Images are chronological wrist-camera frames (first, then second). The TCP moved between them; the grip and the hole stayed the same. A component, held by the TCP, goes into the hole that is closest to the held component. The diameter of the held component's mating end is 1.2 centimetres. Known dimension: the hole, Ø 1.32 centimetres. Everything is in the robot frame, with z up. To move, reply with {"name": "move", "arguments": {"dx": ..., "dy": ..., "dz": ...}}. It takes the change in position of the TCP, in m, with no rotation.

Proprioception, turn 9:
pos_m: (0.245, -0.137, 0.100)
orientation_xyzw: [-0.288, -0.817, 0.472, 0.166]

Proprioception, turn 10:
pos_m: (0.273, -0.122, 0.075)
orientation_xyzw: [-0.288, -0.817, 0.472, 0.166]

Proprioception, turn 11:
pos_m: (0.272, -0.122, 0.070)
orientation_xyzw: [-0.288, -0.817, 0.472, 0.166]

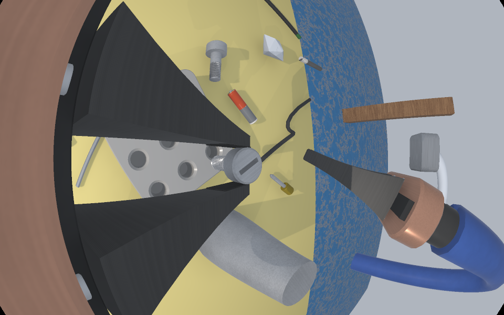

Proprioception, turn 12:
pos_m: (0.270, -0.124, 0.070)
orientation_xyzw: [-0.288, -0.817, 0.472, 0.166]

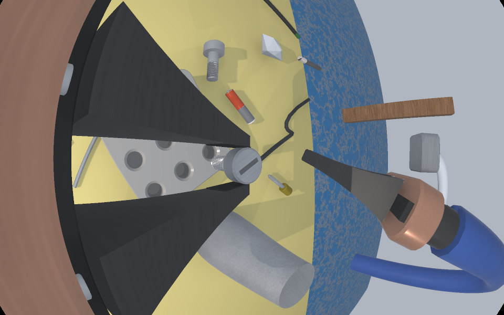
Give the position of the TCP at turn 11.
(0.272, -0.122, 0.070)

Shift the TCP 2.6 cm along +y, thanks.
{"name": "move", "arguments": {"dx": 0.000, "dy": 0.026, "dz": 0.000}}
